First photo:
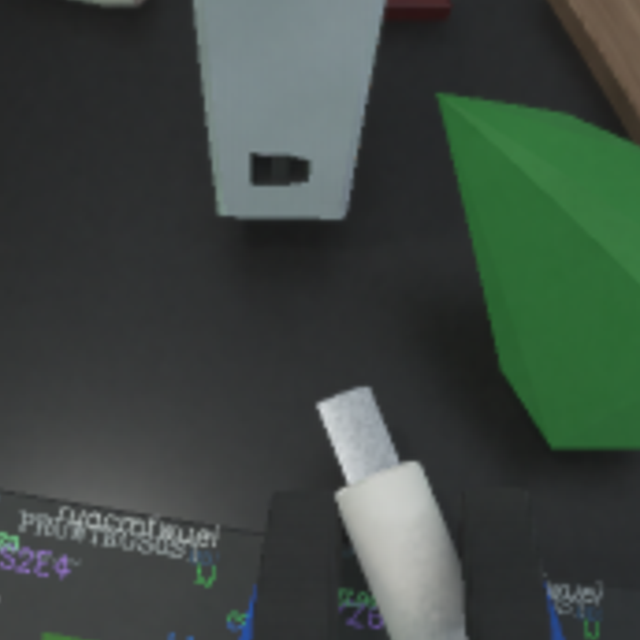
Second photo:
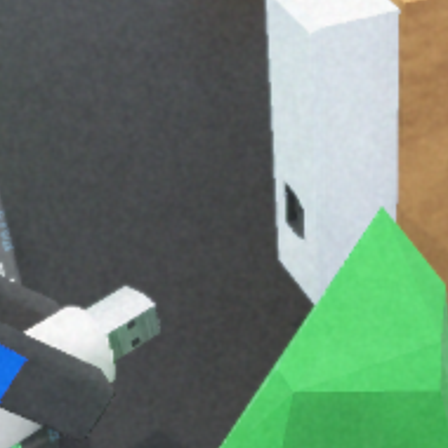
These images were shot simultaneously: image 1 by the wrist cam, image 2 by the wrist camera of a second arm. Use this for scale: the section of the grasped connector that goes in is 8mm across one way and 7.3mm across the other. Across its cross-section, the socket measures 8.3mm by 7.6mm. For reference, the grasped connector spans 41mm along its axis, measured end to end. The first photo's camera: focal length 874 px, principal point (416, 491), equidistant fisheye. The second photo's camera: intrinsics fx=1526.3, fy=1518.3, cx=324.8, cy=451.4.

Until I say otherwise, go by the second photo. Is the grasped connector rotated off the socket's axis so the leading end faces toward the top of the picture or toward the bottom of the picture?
Up

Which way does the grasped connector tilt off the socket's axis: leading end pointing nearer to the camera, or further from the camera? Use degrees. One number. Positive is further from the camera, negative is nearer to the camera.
17

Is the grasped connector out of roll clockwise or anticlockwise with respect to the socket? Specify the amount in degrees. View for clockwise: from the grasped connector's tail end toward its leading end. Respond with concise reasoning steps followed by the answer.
Across its leading end, its midline runs from (140, 291) to (149, 331)
Matched to the socket, that would run from (142, 292) to (147, 330)
So it's rolled about 8° anticlockwise
Final answer: 8 degrees anticlockwise

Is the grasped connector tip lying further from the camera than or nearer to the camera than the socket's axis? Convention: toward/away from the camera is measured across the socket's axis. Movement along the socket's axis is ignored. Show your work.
The second photo: leading end at (144, 311), socket at (294, 213)
The first photo: leading end at (343, 398), socket at (279, 170)
Let g be the gap along the axis, d the offset away from the second photo's camera, and s the offset downward in the second photo
s ≈ 9.7 mm
In the second photo it looks 29.1 mm out along the axis: 0.95 g + 0.32 d - 0.01 s = 29.1
In the first photo it looks 10.0 mm across the axis (right is positive): -0.8 d + 0.6 s = 10.0
Solving: g = 32.5 mm, d = -5.2 mm
Final answer: Nearer
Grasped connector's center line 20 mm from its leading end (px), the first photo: (398, 533)
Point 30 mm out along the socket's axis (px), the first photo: (271, 368)
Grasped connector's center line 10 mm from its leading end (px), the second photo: (100, 338)
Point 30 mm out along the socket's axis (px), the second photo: (137, 255)
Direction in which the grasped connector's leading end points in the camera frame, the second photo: [0.69, -0.51, 0.52]
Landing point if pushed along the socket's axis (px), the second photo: (318, 263)
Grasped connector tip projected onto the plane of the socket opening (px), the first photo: (346, 188)

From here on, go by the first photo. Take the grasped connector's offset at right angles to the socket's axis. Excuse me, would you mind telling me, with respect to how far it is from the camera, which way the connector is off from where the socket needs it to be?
Too far from the camera

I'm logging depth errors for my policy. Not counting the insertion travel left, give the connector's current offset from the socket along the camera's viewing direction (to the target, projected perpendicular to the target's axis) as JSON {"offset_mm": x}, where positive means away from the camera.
{"offset_mm": 5.0}
